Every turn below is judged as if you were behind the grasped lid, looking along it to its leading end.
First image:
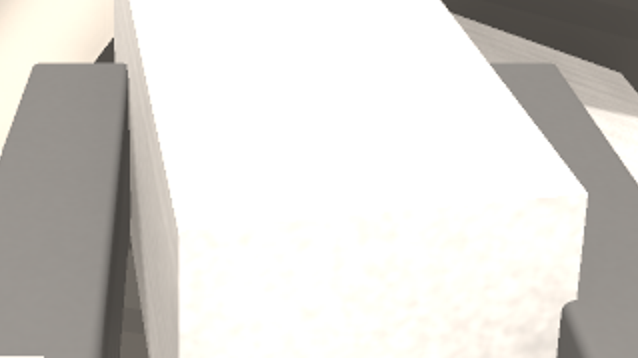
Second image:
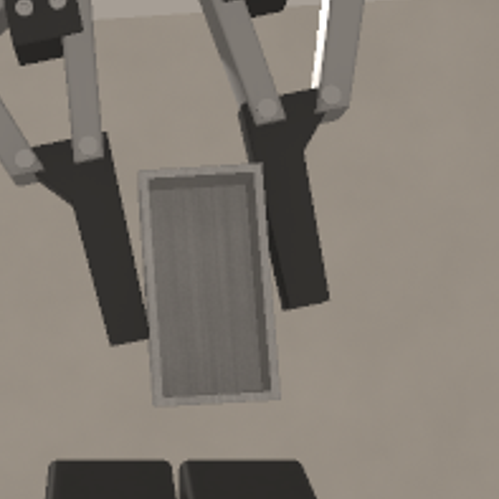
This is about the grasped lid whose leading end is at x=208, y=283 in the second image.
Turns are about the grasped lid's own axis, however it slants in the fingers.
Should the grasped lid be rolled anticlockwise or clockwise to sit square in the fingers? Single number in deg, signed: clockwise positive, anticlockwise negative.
8.3
